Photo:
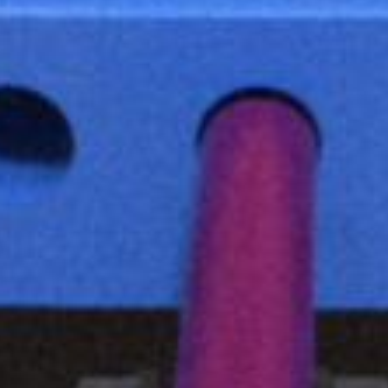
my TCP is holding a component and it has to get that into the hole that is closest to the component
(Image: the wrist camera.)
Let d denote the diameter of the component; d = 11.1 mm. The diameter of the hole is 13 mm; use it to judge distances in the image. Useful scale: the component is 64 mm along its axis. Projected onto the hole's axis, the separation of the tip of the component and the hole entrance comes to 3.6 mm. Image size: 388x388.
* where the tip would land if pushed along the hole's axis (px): x=259, y=131
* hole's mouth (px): x=258, y=145

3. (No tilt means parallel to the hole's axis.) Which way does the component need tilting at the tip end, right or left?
Left

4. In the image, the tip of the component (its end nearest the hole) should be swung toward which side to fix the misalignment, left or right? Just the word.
left

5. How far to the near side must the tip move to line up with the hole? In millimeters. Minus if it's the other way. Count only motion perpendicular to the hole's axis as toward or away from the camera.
-1.5
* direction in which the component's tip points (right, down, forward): [0.05, -0.53, 0.85]
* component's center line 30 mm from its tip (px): x=247, y=331

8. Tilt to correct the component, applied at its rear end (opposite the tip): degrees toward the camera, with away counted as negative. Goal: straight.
8°

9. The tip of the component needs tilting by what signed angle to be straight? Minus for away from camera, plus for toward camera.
-8°
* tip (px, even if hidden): x=259, y=145
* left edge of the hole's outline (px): x=194, y=145
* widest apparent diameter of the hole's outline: 128 px
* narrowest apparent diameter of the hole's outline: 117 px
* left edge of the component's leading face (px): x=208, y=144
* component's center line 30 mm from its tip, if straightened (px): x=258, y=289
